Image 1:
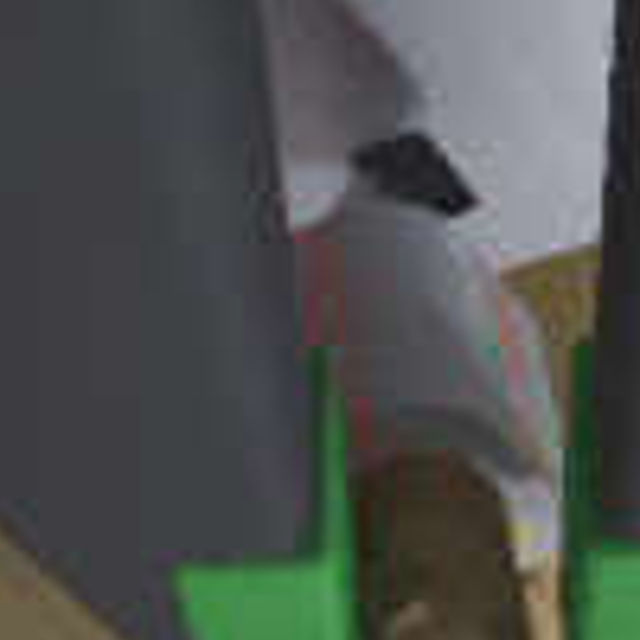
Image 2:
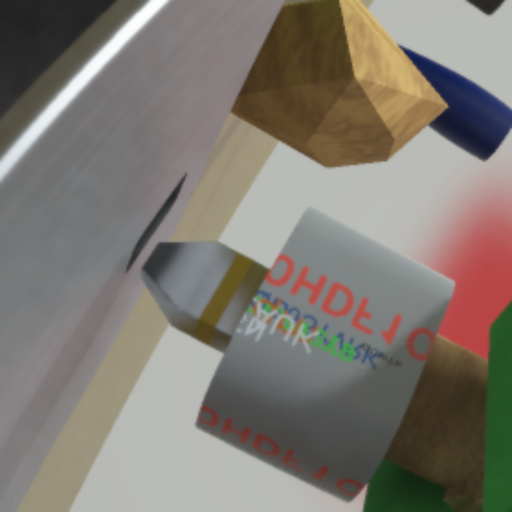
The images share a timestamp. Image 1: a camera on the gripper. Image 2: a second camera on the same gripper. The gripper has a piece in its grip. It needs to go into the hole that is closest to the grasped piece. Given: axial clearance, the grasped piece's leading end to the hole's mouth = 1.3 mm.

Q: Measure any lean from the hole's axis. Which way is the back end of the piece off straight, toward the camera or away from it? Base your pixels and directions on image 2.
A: Toward the camera, by 6°.
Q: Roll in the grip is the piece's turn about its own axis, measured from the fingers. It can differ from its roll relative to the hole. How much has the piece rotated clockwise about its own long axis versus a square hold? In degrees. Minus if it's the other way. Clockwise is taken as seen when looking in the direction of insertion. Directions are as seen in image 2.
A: -27
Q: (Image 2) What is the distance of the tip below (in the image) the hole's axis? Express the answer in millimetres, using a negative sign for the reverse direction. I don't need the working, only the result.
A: 4
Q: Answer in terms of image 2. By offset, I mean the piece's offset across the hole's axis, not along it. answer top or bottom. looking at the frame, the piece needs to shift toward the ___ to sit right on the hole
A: top
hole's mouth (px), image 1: (415, 181)
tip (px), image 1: (369, 187)
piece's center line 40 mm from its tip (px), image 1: (444, 620)
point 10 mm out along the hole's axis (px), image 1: (420, 284)
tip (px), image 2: (149, 259)
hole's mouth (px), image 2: (156, 222)
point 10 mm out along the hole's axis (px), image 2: (235, 270)
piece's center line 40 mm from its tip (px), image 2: (478, 428)
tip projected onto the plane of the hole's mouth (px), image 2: (139, 253)
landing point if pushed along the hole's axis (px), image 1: (369, 173)
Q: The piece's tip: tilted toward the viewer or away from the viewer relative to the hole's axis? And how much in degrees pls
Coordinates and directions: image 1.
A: away, 3°
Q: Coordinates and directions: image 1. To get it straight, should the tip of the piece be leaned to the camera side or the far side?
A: Lean it 3° to the camera side.
